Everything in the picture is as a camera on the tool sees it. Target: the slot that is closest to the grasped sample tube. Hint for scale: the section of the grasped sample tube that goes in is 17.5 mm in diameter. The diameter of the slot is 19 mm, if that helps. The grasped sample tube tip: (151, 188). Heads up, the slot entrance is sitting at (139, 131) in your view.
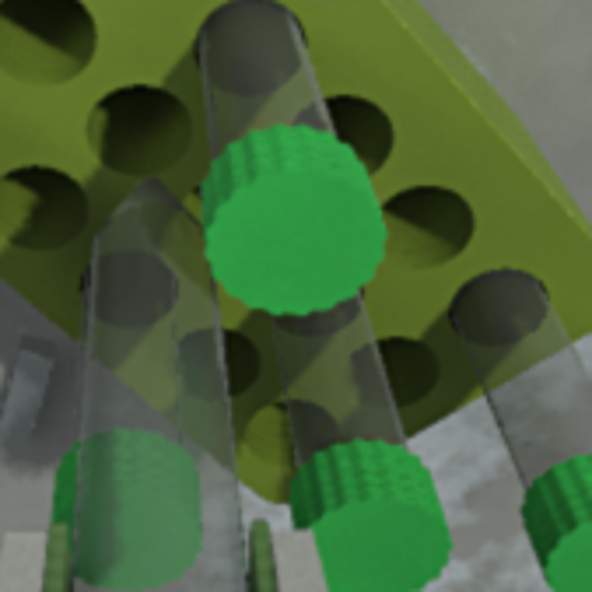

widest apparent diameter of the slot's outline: 107 px
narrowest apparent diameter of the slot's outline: 91 px
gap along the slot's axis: 16.8 mm
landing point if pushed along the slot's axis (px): (149, 131)
